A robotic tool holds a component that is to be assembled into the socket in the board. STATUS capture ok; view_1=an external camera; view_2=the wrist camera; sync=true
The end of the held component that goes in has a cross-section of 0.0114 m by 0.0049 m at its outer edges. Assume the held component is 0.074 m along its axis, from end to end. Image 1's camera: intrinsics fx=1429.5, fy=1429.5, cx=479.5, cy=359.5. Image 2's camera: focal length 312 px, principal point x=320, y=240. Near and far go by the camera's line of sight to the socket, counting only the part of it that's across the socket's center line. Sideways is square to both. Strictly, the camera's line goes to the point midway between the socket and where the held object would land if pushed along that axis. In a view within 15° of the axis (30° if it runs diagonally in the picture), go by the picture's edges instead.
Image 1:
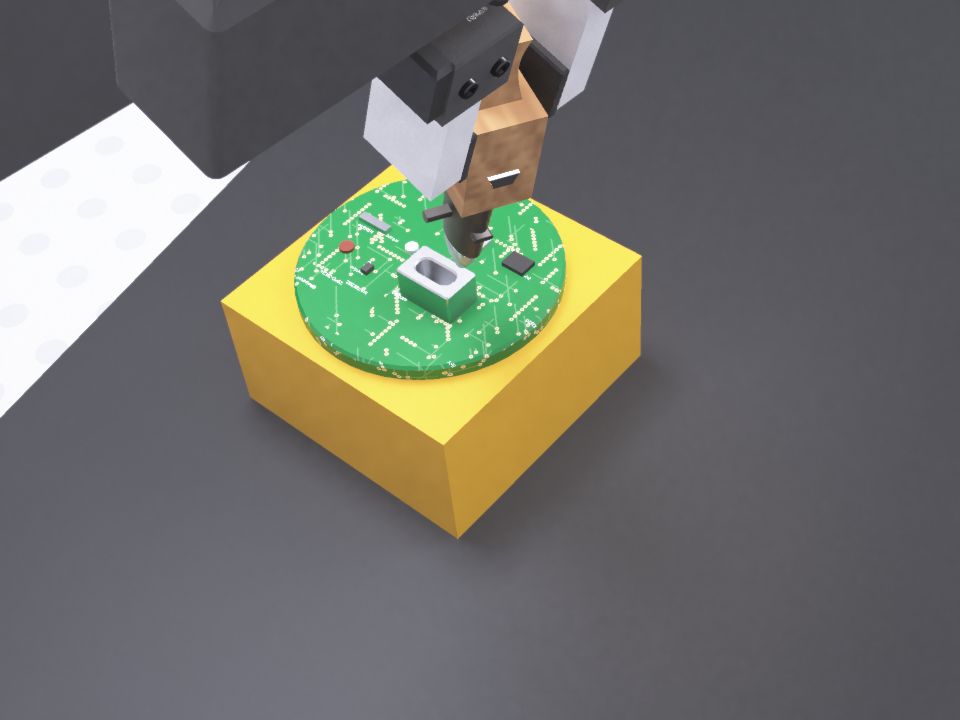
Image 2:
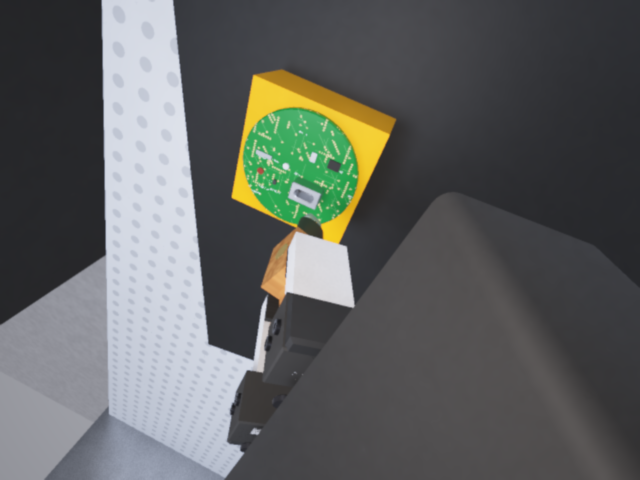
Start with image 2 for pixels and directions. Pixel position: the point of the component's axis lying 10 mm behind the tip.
x=311, y=228
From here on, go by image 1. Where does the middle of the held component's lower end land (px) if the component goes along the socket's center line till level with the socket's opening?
x=463, y=295
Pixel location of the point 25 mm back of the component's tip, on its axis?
x=469, y=187
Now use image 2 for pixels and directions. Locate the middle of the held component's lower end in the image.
x=313, y=218
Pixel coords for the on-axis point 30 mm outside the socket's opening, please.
x=284, y=220
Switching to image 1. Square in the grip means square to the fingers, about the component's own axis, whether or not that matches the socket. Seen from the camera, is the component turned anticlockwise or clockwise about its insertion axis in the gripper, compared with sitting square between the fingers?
Clockwise
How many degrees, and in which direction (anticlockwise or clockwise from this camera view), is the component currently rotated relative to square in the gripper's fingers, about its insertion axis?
21°, clockwise
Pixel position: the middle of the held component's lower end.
x=458, y=256
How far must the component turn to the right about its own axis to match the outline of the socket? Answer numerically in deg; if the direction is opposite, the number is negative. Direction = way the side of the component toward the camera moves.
25
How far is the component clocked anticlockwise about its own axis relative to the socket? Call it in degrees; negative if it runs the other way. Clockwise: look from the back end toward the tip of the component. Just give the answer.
-25
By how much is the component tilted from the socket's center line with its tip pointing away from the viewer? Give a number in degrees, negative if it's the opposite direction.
8
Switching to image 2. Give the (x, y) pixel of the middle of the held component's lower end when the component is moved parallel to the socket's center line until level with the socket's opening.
x=320, y=207
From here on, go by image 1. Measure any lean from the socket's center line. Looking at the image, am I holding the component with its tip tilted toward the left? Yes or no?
Yes
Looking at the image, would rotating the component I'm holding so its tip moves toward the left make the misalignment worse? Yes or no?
Yes
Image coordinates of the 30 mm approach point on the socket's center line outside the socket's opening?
x=422, y=182
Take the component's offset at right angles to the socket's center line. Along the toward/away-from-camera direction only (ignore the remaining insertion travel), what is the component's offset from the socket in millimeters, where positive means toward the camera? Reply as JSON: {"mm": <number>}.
{"mm": 9.8}
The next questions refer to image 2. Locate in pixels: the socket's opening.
x=303, y=196
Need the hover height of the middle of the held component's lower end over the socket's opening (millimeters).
13.8 mm
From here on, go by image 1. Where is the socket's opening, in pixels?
x=435, y=271
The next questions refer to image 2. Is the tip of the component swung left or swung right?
It's swung left.
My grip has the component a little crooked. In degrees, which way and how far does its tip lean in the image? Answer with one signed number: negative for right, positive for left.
11°
